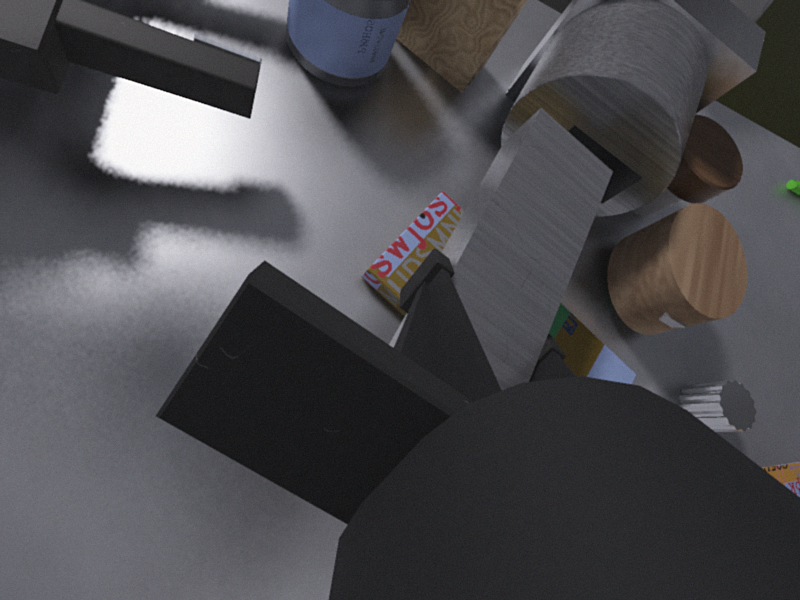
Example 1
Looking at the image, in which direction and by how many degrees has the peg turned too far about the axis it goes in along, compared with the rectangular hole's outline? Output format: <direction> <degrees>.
clockwise 4

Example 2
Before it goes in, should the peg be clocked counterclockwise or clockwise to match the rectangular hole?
counterclockwise

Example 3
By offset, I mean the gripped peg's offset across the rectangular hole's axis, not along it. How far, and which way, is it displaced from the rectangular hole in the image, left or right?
13.7 mm left

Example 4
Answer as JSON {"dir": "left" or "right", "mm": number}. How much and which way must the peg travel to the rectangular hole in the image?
{"dir": "right", "mm": 13.7}

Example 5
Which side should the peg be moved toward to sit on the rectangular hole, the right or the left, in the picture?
right

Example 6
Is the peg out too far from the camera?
No
